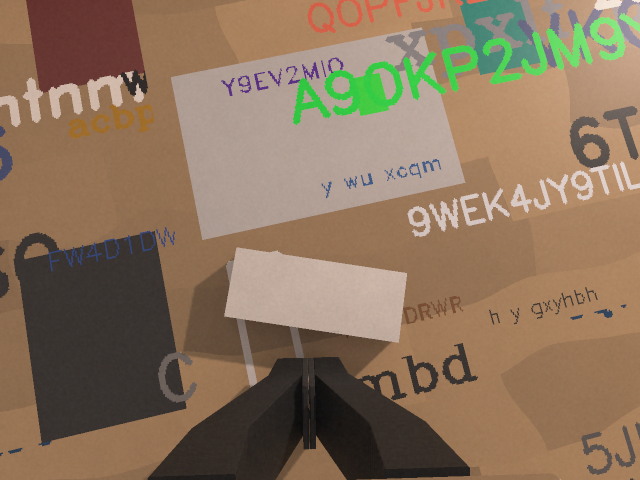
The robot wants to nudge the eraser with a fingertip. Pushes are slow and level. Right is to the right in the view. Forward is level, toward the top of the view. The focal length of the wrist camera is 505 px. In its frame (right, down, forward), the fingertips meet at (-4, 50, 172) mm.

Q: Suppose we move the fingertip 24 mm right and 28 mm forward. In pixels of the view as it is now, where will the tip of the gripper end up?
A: (377, 302)

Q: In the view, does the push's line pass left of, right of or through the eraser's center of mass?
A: Right of it

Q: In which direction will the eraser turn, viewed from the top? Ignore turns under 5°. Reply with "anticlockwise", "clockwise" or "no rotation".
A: anticlockwise
